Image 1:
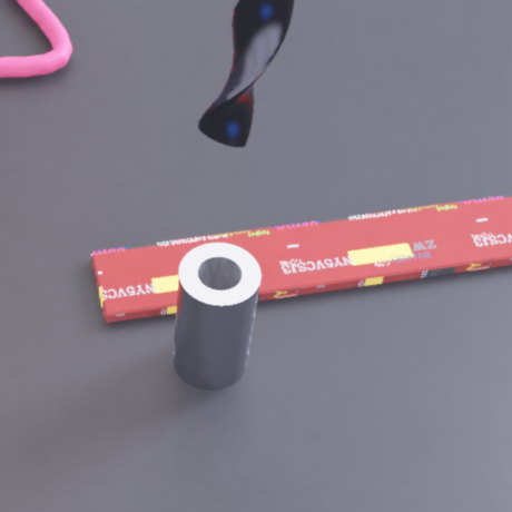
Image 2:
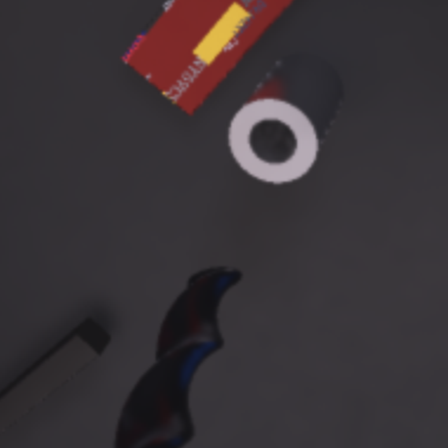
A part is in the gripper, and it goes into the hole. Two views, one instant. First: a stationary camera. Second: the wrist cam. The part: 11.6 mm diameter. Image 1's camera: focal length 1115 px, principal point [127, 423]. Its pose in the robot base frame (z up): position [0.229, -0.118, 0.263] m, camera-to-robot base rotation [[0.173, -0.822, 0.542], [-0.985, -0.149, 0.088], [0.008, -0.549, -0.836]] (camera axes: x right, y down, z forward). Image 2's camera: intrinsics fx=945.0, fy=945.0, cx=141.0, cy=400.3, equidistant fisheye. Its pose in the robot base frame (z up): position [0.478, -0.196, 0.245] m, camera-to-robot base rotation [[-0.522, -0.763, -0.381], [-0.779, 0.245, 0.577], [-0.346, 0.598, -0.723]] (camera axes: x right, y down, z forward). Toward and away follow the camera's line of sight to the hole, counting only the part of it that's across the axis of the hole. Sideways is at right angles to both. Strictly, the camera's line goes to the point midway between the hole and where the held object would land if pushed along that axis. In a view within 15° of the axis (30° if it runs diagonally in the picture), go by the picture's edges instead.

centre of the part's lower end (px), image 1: [221, 135]
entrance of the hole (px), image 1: [219, 273]
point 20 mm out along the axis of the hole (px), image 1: [226, 220]
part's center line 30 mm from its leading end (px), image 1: [260, 21]
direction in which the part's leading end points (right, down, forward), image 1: [-0.19, 0.55, 0.82]
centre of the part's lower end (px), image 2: [214, 279]
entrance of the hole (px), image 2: [272, 141]
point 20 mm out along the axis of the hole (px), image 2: [251, 175]
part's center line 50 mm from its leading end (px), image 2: [162, 413]
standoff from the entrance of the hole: 53.6 mm
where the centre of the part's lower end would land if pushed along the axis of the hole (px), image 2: [276, 170]
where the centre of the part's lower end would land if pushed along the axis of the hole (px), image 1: [205, 292]
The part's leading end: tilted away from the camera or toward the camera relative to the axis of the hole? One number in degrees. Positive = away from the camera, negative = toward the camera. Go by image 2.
10
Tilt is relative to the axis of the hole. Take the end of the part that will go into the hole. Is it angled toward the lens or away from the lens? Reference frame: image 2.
Away from the lens
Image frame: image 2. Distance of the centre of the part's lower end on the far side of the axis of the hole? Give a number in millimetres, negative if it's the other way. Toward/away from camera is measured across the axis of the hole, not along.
6.2
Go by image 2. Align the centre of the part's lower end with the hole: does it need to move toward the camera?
yes
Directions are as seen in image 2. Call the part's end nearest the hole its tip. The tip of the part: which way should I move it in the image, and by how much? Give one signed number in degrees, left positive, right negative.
-3°
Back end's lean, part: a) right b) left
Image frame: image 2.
a
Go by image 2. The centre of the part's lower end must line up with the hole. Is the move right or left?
left
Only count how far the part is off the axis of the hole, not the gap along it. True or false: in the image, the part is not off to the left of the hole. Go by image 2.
True
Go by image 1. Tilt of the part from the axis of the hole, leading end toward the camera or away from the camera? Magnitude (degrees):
toward, 2 degrees
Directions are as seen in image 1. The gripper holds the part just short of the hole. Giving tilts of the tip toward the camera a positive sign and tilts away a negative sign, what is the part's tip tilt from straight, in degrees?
+2°
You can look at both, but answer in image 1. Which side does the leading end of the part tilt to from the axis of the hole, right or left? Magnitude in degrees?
left, 10 degrees
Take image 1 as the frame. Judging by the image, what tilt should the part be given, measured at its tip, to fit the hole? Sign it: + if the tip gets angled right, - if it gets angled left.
10°
